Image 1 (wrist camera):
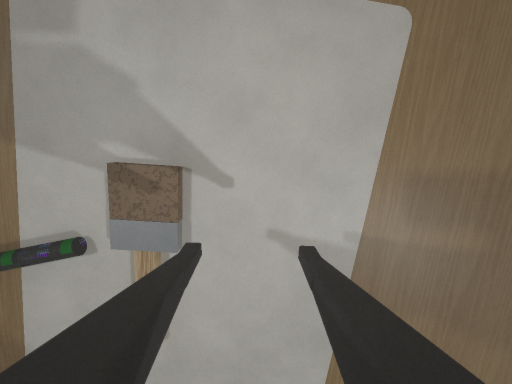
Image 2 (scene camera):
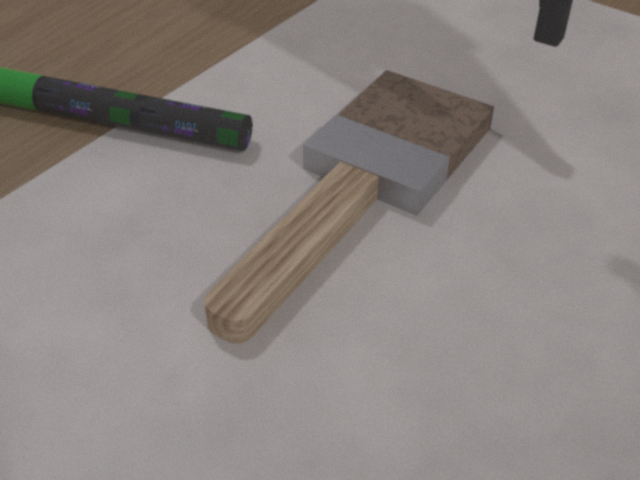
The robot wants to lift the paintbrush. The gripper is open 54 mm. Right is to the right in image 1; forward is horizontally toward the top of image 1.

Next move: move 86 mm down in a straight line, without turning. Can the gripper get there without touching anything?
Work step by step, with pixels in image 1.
Path of the gripper's tip: [250, 251] to [251, 210]
Height above the table: 73 mm to -13 mm
After 73 mm, a finger hits the table at [292, 218].
Answer: No.
